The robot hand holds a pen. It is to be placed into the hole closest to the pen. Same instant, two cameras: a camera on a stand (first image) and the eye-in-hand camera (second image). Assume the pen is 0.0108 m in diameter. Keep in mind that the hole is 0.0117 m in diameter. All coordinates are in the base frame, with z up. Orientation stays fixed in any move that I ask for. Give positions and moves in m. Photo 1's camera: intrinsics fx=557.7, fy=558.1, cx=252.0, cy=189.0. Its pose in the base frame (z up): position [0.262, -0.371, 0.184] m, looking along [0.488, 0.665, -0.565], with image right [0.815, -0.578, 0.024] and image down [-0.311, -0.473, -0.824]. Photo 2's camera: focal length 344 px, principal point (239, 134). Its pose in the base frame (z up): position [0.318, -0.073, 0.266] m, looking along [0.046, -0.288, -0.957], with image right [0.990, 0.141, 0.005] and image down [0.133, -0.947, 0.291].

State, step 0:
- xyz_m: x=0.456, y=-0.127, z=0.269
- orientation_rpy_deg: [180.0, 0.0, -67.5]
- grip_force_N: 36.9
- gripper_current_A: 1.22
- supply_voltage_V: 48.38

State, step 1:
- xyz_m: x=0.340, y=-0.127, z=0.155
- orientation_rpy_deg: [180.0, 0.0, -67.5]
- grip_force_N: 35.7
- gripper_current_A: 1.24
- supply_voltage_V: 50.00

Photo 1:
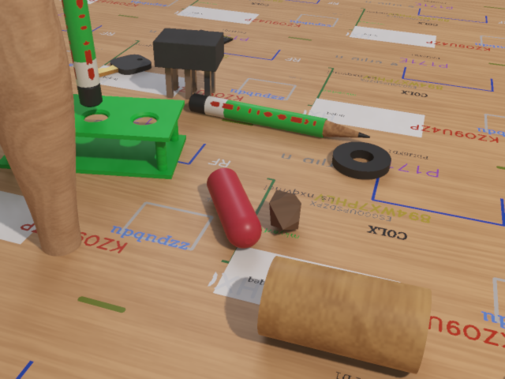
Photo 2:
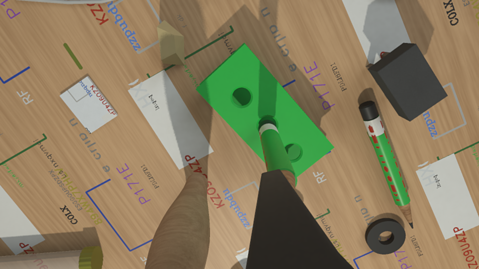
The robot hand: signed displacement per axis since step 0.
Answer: x=-0.116, y=0.000, z=-0.114
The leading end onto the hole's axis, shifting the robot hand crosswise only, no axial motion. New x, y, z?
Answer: x=0.341, y=-0.127, z=0.155
